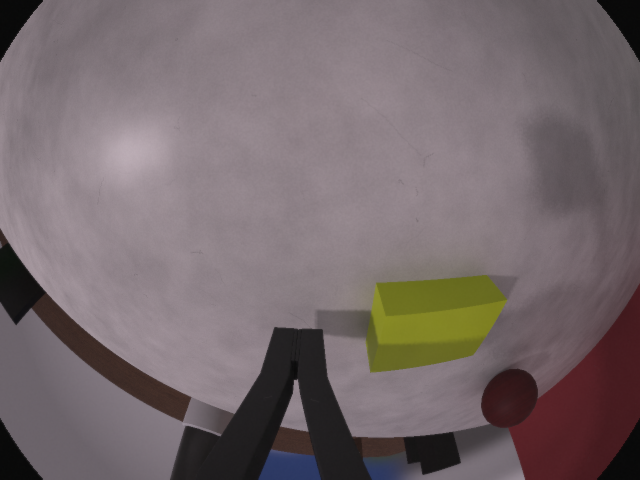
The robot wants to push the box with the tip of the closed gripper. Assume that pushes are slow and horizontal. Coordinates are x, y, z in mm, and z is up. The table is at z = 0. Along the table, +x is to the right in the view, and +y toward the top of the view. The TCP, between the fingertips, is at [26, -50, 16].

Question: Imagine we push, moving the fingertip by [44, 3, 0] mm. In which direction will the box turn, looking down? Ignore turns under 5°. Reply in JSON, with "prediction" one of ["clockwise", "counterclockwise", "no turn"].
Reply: {"prediction": "no turn"}

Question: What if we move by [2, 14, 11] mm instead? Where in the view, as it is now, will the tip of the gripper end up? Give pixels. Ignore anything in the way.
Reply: [301, 342]

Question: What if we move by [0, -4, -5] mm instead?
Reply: [300, 337]

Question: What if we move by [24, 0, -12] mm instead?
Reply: [346, 322]

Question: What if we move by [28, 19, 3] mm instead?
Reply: [360, 319]

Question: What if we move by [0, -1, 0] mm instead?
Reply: [299, 341]
